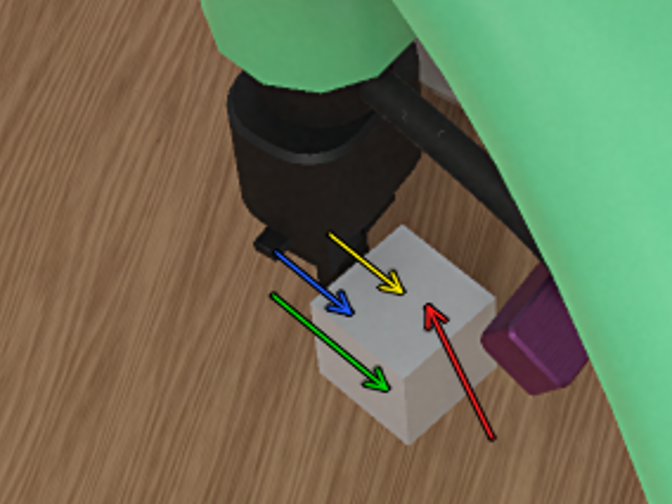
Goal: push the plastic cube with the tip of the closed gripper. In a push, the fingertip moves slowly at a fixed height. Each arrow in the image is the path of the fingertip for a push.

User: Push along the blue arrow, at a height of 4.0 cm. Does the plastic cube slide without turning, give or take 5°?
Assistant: No
